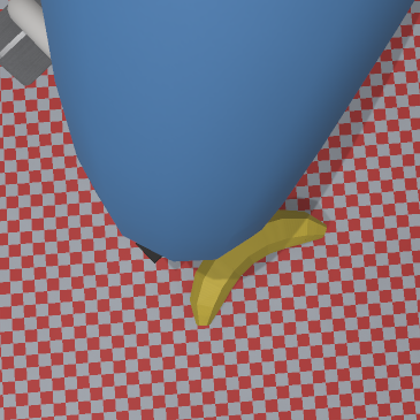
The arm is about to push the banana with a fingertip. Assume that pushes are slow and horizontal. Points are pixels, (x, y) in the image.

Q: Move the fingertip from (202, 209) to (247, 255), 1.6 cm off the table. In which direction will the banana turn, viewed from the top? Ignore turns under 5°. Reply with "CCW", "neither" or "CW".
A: neither
